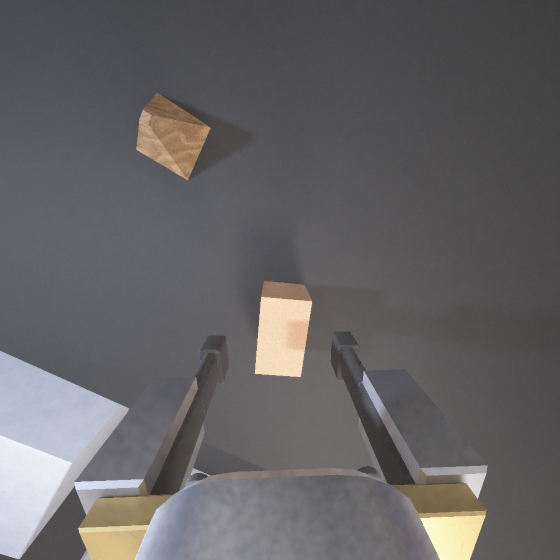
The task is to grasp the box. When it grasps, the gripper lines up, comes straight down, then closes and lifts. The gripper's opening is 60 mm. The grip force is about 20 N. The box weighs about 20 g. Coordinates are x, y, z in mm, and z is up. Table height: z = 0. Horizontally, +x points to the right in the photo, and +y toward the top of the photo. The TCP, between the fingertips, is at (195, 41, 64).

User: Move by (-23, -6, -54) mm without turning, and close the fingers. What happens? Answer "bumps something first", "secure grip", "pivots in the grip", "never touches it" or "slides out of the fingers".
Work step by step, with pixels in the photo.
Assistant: Open fingertips: (213, 319) and (286, 317)
Their height above the table: 10 mm
Way in: a finger hits the box at (290, 347).
Answer: bumps something first

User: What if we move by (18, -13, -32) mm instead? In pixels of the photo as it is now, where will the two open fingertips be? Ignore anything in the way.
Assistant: (262, 340) and (343, 337)

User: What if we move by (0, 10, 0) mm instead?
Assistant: (226, 335) and (332, 332)

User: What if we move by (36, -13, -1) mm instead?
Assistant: (289, 368) and (387, 365)

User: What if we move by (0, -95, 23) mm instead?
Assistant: (230, 512) and (330, 507)

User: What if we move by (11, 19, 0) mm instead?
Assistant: (245, 321) and (353, 317)

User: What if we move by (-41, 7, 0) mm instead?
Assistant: (153, 341) and (259, 337)

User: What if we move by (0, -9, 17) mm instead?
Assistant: (222, 385) and (337, 381)

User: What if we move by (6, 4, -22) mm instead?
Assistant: (243, 327) and (332, 324)
